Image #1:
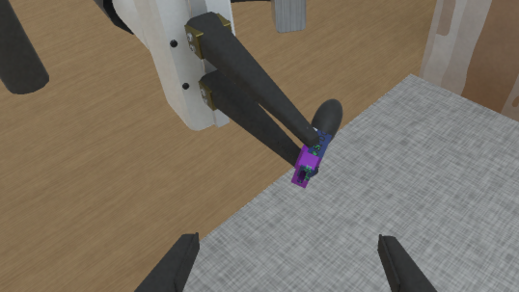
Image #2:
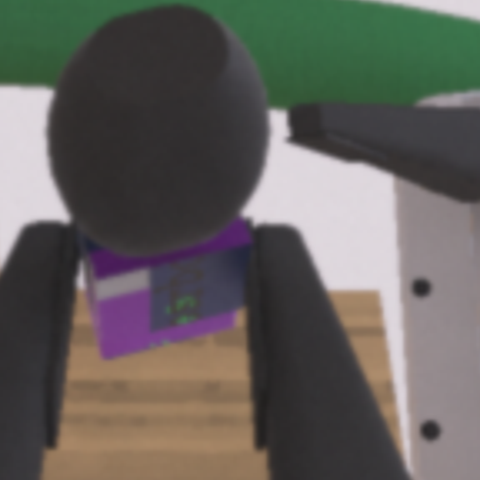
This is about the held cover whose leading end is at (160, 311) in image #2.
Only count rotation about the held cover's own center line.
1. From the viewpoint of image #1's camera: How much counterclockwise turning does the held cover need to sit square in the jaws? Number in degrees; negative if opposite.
16
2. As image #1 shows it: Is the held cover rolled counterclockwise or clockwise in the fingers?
Clockwise
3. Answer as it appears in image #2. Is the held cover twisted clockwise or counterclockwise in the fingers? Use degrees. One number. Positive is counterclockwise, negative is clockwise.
16
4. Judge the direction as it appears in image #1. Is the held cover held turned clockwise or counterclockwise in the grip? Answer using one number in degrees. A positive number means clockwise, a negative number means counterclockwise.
16
